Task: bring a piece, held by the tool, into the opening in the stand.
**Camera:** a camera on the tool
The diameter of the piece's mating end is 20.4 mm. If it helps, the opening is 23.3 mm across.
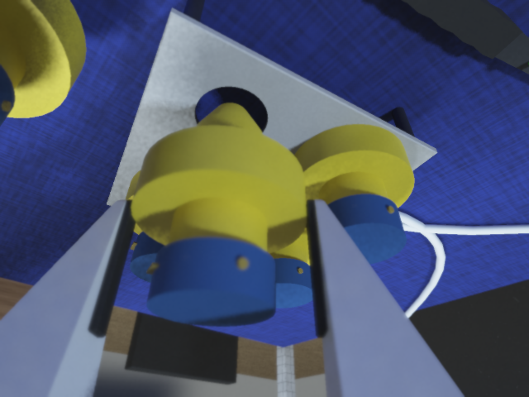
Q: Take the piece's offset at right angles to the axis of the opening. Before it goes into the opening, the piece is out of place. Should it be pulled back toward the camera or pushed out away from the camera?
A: Pushed out
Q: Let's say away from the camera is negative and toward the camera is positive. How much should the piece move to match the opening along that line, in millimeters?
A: -3 mm
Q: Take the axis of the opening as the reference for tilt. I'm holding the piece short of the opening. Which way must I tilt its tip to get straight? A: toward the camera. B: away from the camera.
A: B
